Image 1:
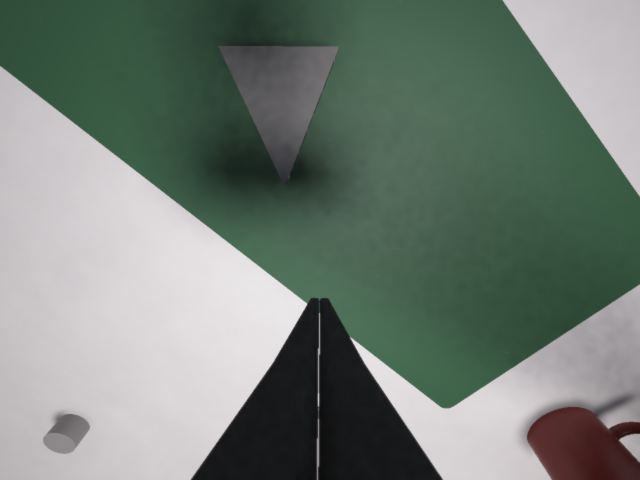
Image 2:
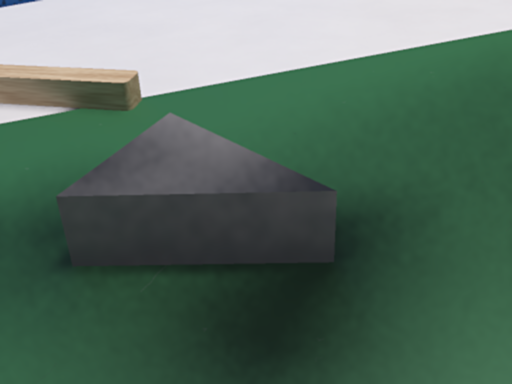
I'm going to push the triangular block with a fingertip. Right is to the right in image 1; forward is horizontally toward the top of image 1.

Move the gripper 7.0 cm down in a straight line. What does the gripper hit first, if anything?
Nothing
